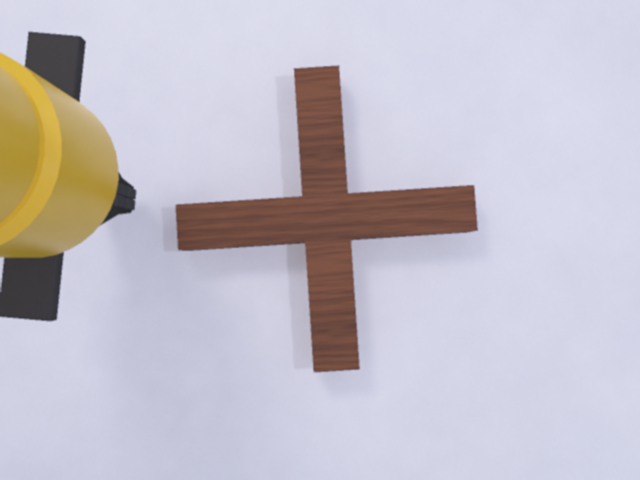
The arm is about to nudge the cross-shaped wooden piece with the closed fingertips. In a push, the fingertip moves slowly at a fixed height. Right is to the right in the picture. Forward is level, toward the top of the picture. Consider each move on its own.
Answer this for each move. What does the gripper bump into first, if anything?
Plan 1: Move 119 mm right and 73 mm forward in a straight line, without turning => The cross-shaped wooden piece
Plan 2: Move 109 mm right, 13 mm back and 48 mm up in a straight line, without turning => Nothing
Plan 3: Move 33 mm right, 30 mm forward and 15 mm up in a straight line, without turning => Nothing
